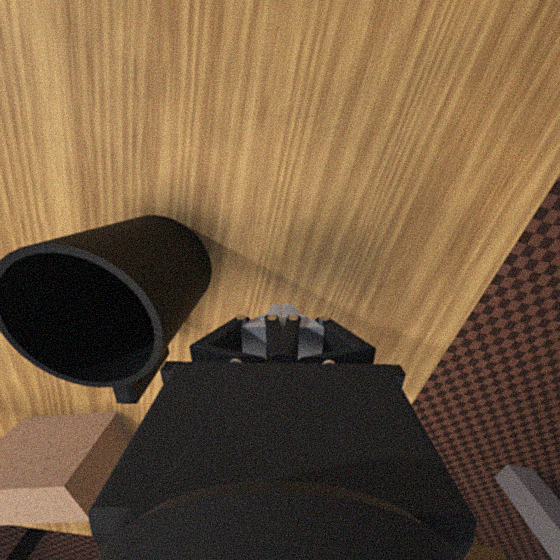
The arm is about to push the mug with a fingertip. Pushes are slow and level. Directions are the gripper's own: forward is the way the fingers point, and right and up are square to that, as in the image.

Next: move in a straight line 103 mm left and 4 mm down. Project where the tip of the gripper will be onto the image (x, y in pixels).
[107, 323]

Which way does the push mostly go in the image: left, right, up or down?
left

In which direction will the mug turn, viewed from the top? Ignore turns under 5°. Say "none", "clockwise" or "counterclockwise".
clockwise

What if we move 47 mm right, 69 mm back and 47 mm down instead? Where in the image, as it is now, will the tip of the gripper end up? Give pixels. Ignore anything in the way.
[402, 521]

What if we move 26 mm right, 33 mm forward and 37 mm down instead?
[315, 338]

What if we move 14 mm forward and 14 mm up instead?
[282, 287]

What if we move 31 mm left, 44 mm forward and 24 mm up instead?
[240, 257]

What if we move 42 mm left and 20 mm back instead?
[199, 340]

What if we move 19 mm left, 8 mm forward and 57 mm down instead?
[255, 382]

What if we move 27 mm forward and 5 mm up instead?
[283, 291]
